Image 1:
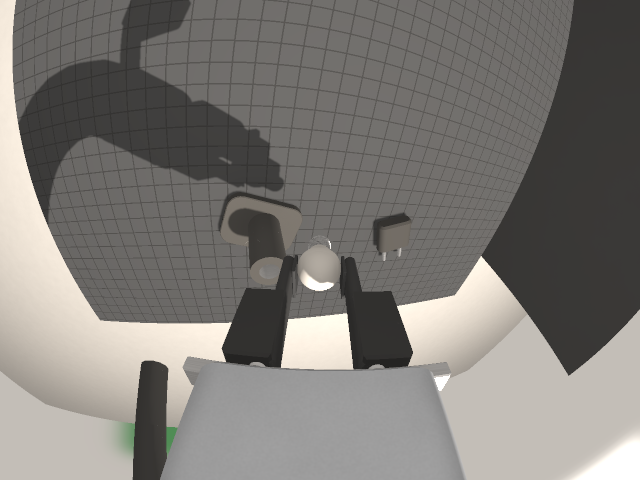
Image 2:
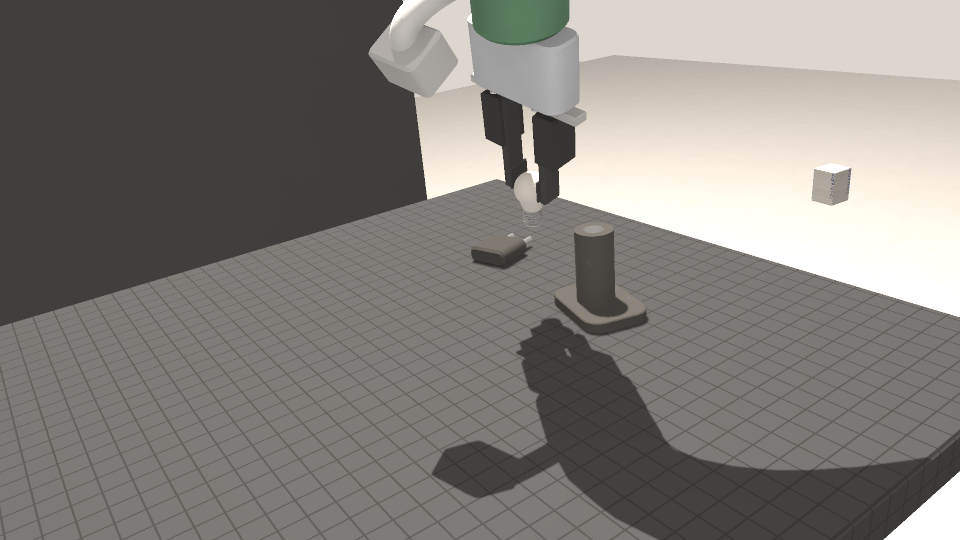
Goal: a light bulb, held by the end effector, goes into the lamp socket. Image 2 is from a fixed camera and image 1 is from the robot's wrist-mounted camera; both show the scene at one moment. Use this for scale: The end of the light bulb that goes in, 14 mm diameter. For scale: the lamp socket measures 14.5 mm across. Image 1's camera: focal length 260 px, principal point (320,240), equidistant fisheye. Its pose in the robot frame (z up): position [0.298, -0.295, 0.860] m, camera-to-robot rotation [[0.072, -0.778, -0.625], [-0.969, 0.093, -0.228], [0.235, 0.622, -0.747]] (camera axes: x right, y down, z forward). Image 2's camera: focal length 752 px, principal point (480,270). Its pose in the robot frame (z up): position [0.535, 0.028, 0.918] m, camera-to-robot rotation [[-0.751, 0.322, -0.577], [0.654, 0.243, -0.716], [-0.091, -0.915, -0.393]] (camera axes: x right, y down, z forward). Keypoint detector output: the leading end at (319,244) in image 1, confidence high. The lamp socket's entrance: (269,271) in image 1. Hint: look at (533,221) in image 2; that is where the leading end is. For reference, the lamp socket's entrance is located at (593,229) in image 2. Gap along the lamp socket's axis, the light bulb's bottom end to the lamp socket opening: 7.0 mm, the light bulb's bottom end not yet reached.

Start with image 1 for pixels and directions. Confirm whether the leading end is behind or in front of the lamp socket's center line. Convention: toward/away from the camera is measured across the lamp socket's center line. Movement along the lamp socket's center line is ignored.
In front
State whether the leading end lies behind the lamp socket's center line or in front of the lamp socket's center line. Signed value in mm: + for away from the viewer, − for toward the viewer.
-20.2
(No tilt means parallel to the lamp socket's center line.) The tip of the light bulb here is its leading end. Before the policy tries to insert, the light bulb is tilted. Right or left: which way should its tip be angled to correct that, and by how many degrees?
Left, 12 degrees
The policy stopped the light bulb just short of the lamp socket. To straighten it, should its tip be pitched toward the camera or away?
Its tip should be pitched toward the camera.
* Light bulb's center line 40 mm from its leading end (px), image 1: (318,280)
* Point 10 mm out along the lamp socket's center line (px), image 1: (271,282)
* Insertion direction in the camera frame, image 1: [-0.23, -0.62, 0.75]
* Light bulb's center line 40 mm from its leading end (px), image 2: (530,175)
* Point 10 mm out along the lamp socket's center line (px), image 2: (593,215)
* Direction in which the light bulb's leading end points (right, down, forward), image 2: [0.10, 0.72, 0.69]
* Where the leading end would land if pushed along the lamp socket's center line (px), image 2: (533,230)
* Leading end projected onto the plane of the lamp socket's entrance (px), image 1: (317,238)
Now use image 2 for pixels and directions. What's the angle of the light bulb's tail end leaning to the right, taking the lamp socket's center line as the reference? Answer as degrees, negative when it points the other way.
+1
